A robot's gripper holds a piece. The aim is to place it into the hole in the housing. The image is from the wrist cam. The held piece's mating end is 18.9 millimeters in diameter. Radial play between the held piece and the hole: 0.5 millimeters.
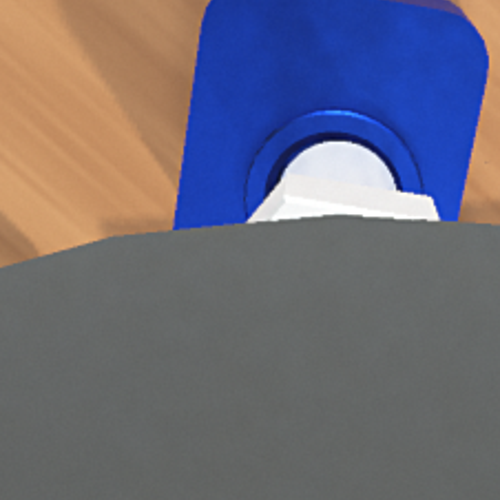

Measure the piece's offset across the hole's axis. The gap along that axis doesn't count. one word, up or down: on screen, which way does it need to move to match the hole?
down
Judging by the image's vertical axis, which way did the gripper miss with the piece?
Up
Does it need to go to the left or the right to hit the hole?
left
